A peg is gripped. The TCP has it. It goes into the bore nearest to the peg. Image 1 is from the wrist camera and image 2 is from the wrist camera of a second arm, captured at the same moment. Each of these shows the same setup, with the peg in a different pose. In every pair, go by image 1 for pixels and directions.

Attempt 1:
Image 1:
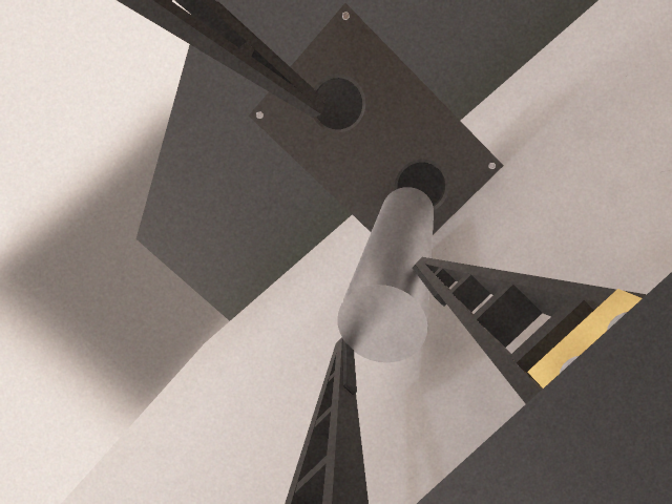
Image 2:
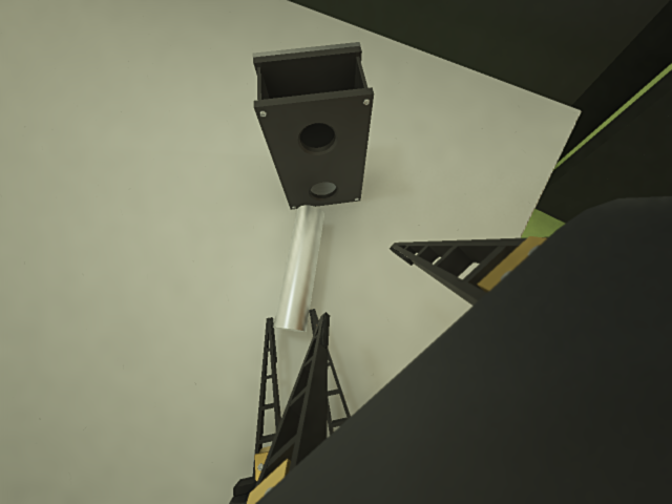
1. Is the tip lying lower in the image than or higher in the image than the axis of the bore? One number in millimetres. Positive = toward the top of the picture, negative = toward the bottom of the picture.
-14

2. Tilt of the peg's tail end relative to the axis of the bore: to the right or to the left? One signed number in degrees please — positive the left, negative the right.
9.7
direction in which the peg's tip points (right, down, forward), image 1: [0.21, -0.38, 0.90]
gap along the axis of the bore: 26 mm

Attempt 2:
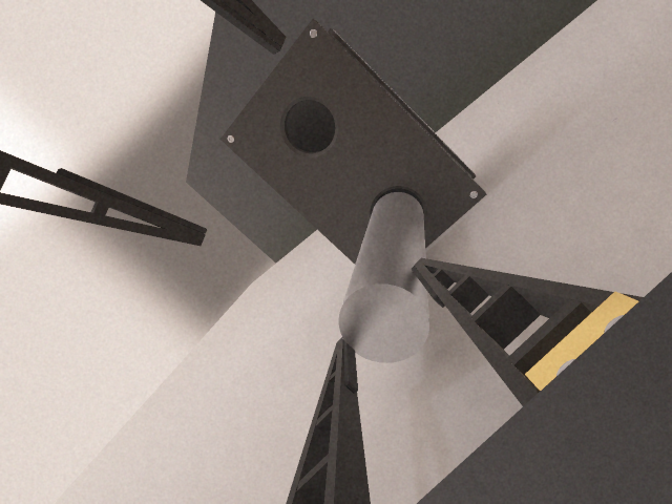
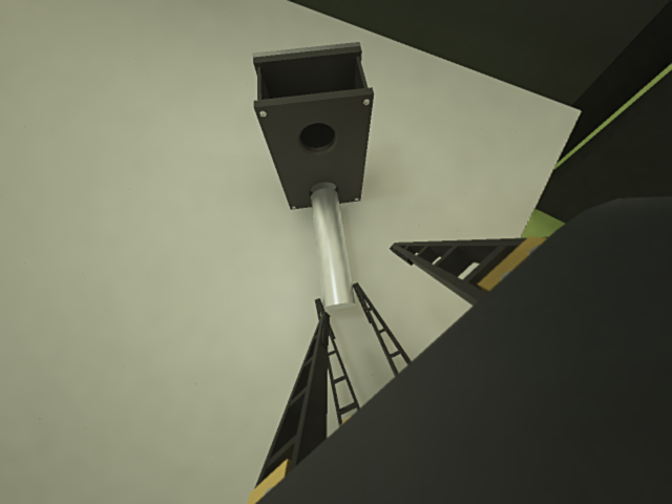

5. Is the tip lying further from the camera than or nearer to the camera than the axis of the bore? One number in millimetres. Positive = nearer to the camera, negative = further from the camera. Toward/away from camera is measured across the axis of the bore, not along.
0

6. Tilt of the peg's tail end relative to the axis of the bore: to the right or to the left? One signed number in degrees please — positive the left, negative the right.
-0.3
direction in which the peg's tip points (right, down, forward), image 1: [0.16, -0.36, 0.92]
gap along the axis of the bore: 7 mm
